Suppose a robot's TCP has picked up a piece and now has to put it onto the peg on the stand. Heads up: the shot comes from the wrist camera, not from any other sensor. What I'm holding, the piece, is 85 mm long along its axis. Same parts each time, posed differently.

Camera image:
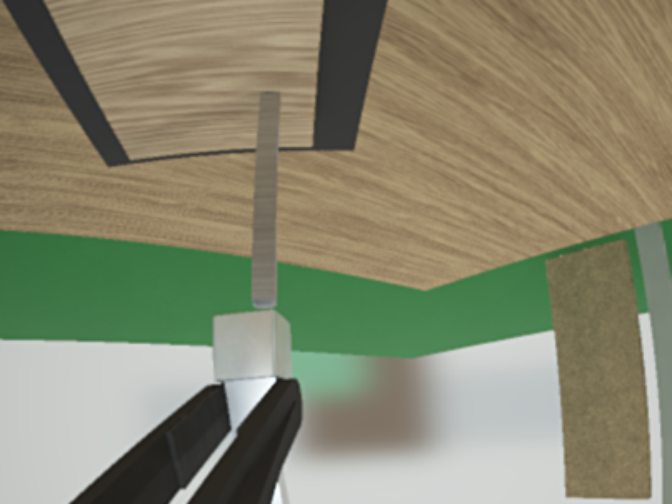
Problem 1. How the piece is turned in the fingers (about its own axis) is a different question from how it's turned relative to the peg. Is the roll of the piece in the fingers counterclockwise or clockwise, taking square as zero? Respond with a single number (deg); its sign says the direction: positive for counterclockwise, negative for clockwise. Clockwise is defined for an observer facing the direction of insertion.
0
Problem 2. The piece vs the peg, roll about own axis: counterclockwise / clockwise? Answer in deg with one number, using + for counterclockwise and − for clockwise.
12

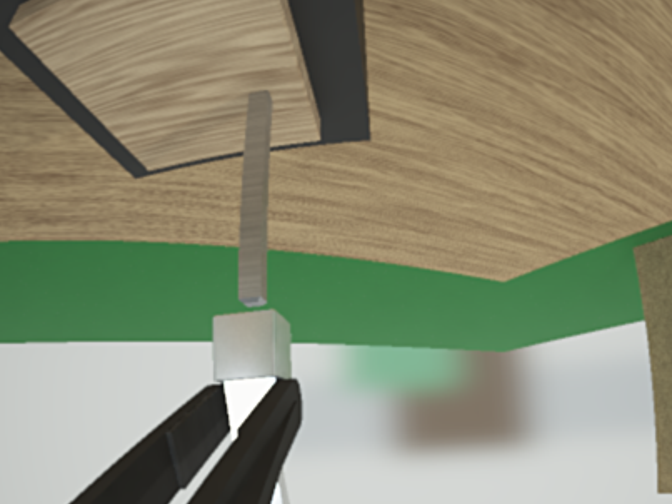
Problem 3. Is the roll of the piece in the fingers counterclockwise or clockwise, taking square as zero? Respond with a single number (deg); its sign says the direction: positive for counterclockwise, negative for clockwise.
0
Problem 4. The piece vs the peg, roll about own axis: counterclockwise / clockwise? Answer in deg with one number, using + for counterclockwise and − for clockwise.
0

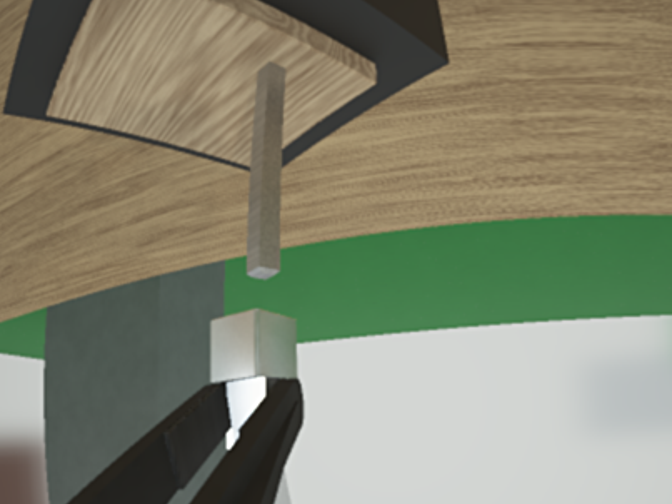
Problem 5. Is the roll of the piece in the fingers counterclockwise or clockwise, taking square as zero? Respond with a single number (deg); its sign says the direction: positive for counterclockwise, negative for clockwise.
24
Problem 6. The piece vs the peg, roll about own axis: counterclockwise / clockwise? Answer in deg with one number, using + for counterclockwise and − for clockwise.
-17

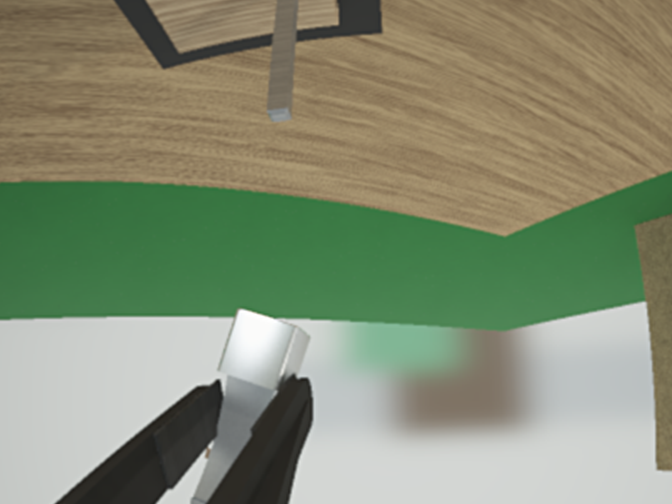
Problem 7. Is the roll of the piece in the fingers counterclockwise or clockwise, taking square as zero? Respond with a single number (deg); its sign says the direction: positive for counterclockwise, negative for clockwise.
0
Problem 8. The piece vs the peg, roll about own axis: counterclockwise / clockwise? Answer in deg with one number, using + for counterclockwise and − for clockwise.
0

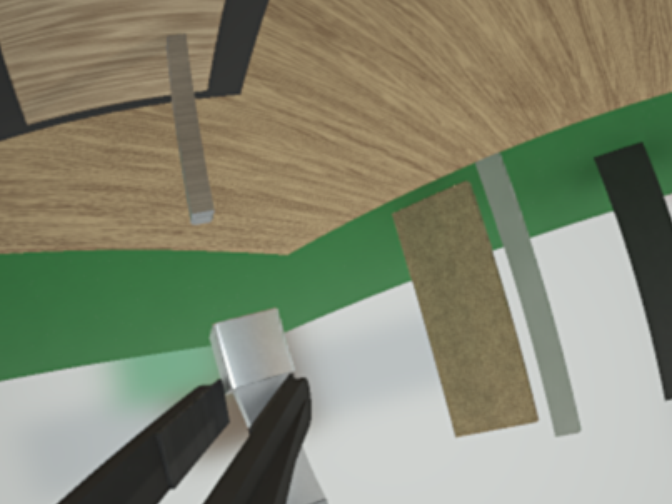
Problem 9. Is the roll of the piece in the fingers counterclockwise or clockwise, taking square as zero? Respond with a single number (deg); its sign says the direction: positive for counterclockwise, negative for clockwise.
-26
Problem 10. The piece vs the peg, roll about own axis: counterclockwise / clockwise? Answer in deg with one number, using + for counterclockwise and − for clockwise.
1

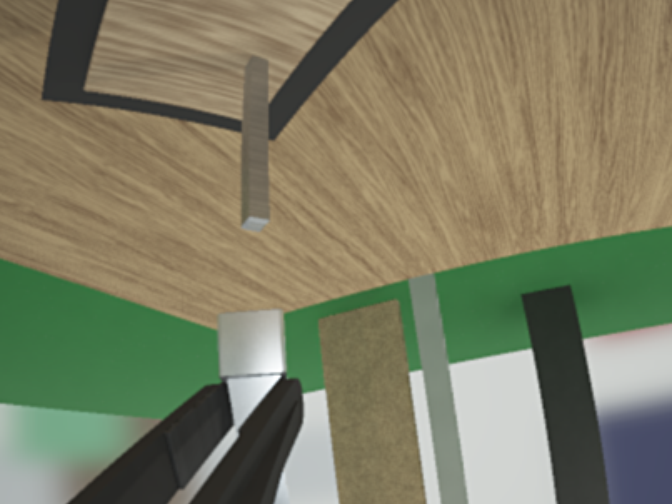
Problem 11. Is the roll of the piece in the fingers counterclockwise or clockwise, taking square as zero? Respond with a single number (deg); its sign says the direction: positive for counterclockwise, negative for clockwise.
-13
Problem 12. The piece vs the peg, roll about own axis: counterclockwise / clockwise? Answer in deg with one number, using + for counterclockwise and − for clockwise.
27

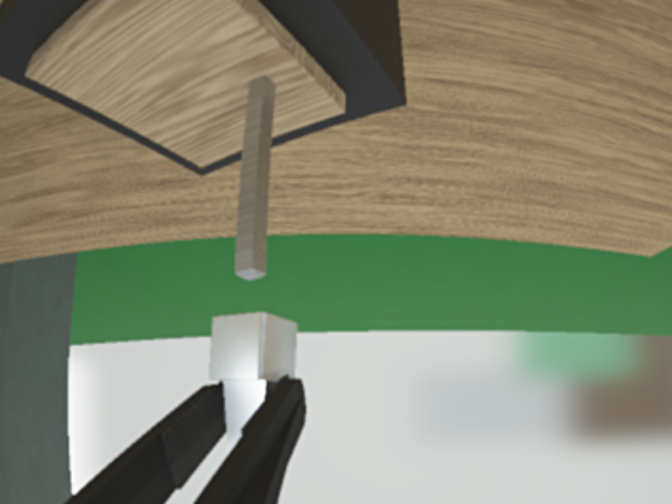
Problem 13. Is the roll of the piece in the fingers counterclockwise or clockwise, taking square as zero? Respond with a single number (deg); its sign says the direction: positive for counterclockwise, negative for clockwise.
17
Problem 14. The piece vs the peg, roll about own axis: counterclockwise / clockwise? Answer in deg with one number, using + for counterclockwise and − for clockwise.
-4

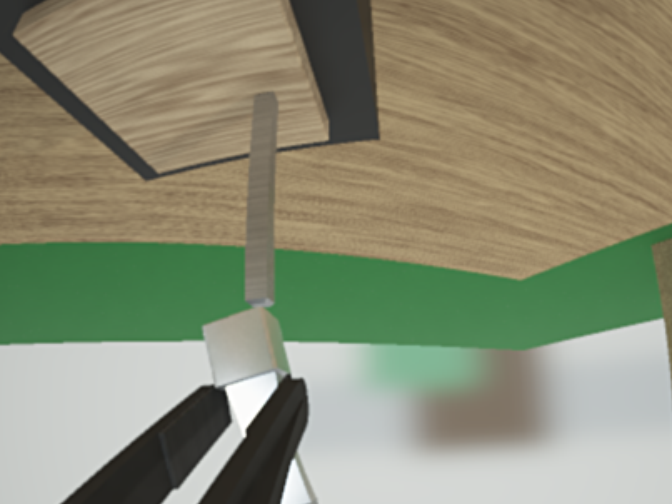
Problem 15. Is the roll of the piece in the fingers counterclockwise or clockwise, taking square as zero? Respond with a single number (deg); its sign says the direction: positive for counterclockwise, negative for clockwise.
0
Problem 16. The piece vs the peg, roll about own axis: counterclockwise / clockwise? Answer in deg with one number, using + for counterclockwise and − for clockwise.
-2
